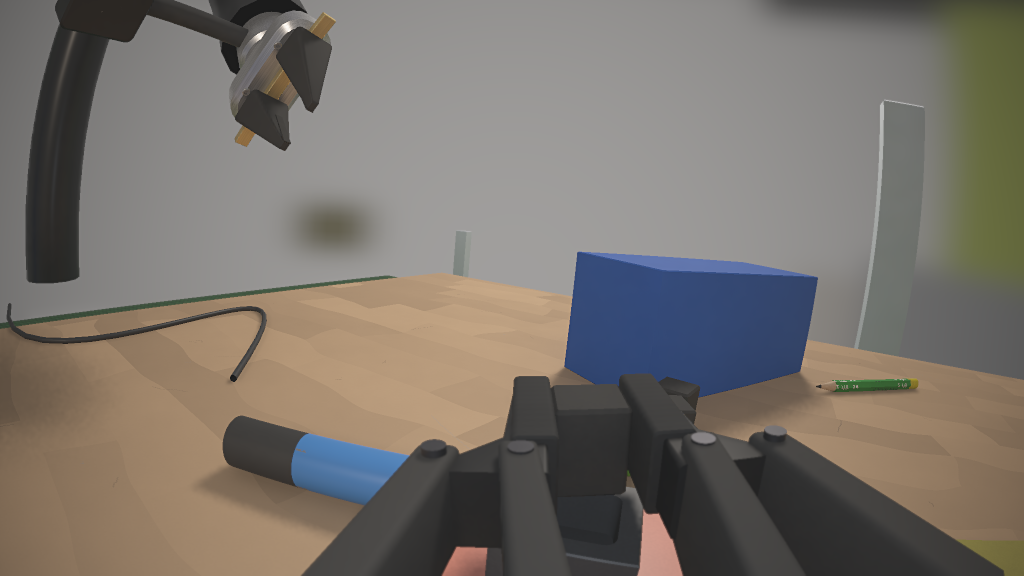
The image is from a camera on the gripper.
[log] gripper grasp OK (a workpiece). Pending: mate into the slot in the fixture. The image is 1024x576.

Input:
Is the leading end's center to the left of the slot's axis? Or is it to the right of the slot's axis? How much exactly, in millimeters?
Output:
Right, 0.9 mm
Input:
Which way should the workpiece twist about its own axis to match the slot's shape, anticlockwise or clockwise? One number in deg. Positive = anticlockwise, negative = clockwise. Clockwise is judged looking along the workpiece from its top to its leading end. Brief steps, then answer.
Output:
Across its leading end, its midline runs from [553, 480] to [616, 477]
Matched to the slot, that would run from [554, 476] to [616, 481]
So it's rolled about 14° anticlockwise
So: -14
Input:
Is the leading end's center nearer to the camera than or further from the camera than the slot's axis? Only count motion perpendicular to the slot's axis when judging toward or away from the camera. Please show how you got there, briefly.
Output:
Leading end at [585, 479], slot at [575, 512]
Gap along the axis ≈ 3.5 mm
Pushed straight in, it lands at [583, 490]
Its miss has a component of 22.7 px further from the camera
Scale that way ≈ 2.15 px/mm
Offset = 22.7 / 2.15 = 10.6 mm
So: Further
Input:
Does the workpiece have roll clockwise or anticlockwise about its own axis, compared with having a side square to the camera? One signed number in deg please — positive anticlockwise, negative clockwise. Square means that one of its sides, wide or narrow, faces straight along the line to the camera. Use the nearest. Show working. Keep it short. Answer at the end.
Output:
Across its leading end, its midline runs from [553, 480] to [616, 477]
Square to the camera, that would run from [553, 477] to [616, 480]
So it's rolled about 8° anticlockwise
So: 8
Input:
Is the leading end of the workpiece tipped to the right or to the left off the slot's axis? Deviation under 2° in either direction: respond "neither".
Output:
Right
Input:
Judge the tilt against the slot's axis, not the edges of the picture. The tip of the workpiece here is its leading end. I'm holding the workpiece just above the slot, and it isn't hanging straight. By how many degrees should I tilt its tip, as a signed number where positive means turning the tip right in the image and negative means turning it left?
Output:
-6°
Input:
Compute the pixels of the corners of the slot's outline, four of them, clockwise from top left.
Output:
[540, 481], [623, 496], [616, 547], [519, 528]
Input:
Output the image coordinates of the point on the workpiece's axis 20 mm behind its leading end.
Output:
[588, 408]
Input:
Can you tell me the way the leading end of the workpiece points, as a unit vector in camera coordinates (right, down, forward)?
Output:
[0.01, 0.99, 0.15]
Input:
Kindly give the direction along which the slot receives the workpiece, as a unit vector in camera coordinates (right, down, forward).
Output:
[-0.09, 0.98, 0.16]
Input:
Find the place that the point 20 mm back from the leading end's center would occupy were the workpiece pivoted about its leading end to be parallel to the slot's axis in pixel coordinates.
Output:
[597, 409]
